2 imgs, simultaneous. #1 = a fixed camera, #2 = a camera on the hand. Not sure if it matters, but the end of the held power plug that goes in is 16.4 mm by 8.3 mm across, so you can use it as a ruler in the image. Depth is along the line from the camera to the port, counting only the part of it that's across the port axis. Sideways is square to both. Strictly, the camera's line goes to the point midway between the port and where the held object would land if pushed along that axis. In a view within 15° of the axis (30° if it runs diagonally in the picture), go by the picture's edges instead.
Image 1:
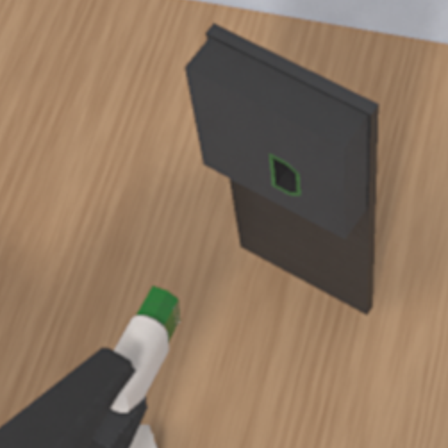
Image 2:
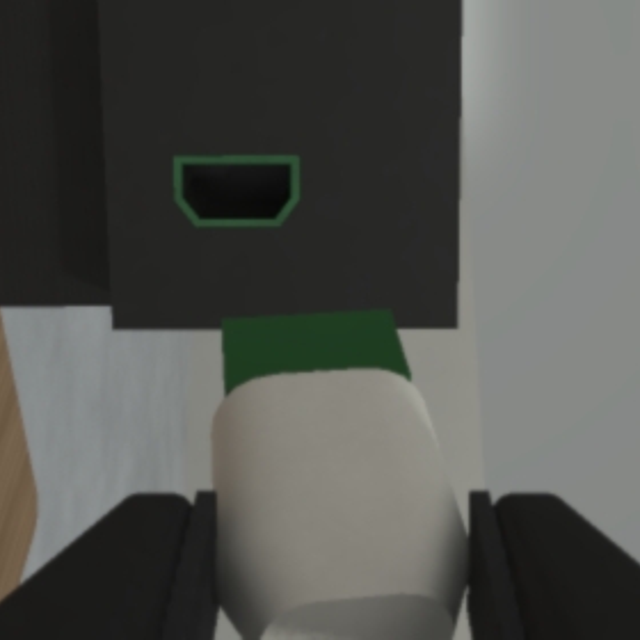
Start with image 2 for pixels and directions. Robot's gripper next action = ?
Swing the held power plug's tail end 10° left and 9° toward the camera, pivoting on its tip. Shift the held power plug 12.3 mm left and 3.8 mm away from the camera. Then slide it straight in.
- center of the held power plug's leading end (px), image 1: [167, 304]
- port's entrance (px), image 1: [285, 177]
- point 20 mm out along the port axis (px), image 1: [251, 222]
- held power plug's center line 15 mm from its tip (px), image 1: [145, 344]
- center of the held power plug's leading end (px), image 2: [306, 349]
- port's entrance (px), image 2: [236, 191]
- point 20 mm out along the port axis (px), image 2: [222, 229]
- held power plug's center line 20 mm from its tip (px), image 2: [331, 491]
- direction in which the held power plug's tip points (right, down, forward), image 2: [-0.13, -0.35, 0.93]
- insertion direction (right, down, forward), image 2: [0.00, -0.17, 0.99]
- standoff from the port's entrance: 62.5 mm
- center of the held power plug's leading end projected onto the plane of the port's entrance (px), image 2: [319, 185]
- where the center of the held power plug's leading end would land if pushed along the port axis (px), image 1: [281, 154]
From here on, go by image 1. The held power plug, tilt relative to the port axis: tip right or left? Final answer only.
left
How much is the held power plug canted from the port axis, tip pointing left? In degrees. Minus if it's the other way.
7
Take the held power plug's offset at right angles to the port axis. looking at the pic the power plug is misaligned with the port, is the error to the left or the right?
to the left
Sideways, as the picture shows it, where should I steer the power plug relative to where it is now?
Further right
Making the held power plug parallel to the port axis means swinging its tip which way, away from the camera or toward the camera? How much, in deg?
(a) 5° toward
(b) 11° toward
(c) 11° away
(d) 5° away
b
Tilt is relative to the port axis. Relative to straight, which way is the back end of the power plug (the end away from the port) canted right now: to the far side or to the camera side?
Camera side
